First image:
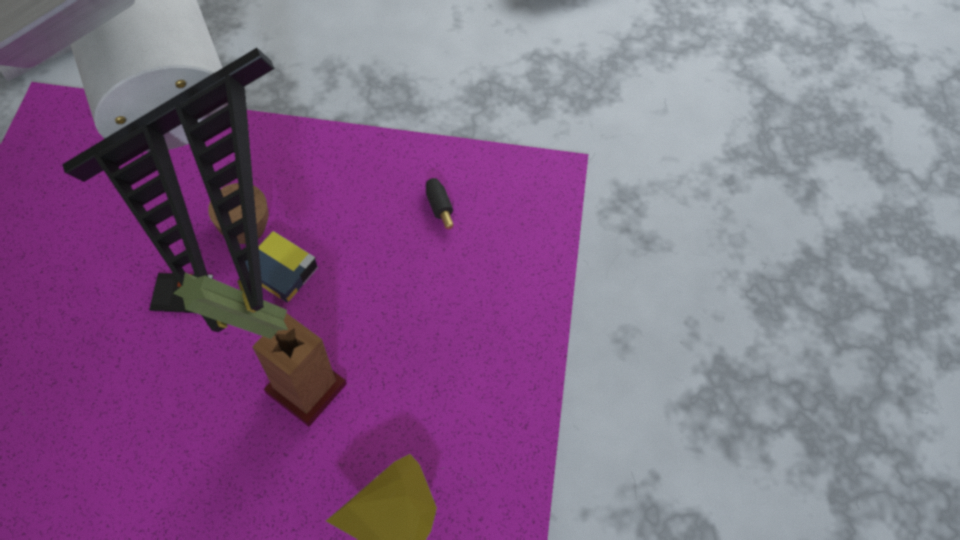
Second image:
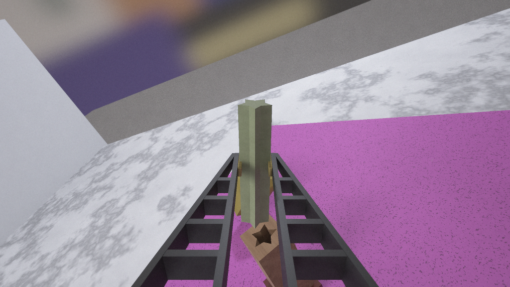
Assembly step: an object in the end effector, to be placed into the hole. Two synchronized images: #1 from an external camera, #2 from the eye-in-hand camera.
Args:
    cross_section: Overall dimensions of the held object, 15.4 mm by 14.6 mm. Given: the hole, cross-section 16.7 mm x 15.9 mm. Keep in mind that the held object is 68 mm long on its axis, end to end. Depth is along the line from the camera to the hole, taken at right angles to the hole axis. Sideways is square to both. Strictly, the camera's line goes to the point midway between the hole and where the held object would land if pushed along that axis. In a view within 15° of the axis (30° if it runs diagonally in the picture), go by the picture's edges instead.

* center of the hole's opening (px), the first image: [287, 342]
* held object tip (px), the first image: [275, 322]
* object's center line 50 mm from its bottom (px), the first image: [215, 299]
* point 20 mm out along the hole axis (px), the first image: [279, 325]
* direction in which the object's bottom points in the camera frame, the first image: [0.29, 0.25, 0.93]
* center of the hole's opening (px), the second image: [263, 235]
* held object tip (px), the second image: [255, 218]
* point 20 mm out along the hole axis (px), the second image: [251, 214]
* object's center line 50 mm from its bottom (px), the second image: [255, 138]
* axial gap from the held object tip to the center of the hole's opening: 19.1 mm
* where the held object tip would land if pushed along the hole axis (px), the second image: [266, 238]
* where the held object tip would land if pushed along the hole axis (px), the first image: [282, 338]
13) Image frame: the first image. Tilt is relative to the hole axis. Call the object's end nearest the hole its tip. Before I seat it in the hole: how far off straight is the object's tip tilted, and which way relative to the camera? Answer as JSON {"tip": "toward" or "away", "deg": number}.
{"tip": "away", "deg": 4}
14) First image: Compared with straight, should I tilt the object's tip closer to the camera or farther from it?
Closer to the camera.
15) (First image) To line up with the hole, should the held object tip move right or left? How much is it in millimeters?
right, 1.4 mm
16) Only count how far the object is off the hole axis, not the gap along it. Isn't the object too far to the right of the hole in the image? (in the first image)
No
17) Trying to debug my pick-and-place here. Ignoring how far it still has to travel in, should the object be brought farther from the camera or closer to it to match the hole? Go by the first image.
Closer
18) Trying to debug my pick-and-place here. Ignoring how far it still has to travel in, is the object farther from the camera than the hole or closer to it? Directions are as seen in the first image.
Farther
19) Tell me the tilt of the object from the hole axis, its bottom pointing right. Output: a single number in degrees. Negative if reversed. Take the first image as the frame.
22
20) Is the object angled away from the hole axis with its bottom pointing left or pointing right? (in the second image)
left
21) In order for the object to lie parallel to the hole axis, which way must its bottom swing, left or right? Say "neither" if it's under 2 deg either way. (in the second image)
right
